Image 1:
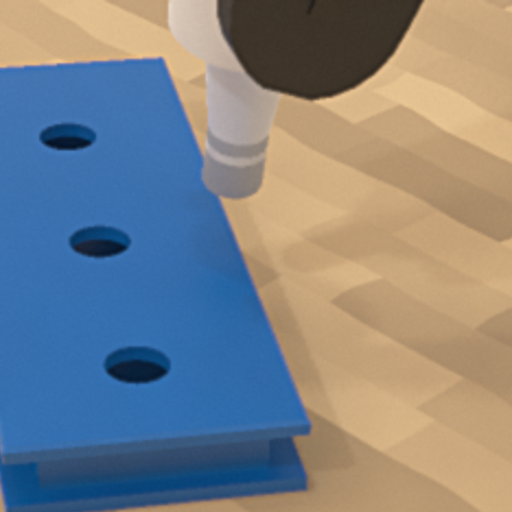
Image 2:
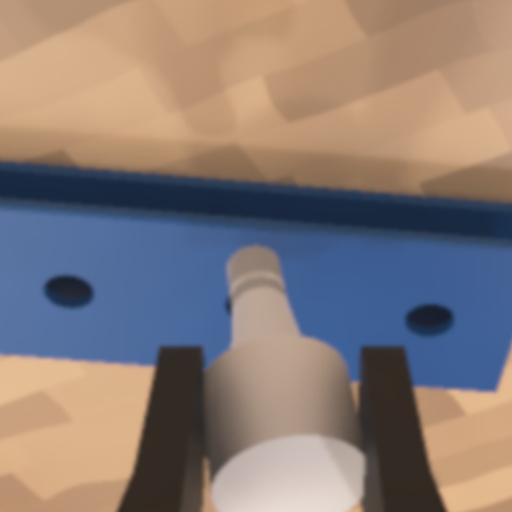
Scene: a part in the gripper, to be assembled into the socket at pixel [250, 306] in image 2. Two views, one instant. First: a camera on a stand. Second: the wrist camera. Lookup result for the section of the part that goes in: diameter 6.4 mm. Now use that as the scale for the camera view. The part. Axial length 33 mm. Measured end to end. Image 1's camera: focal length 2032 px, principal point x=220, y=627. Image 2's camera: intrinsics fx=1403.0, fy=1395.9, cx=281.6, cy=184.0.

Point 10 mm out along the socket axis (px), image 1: x=98, y=156
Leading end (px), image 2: x=252, y=264
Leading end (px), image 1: x=232, y=181
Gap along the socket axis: 5.7 mm
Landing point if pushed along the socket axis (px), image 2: x=254, y=230
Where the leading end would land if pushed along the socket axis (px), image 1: x=230, y=228

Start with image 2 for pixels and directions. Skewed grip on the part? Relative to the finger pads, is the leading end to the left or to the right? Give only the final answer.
Left

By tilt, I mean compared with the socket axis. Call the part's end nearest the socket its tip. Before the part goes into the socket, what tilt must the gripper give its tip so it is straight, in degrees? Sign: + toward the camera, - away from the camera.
+2°

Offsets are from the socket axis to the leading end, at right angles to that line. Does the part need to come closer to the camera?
No.

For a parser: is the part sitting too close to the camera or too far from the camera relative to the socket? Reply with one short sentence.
It is too close to the camera.

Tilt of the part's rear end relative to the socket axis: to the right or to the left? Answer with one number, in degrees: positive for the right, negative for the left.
+9

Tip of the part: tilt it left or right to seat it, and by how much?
Right by 9°
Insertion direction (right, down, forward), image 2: [0.02, -0.69, 0.72]
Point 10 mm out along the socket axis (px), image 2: x=247, y=366
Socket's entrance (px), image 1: x=99, y=241
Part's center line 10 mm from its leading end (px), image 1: x=242, y=101
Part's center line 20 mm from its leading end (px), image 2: x=275, y=391

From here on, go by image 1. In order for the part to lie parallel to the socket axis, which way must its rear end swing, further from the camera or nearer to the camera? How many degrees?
9 deg further
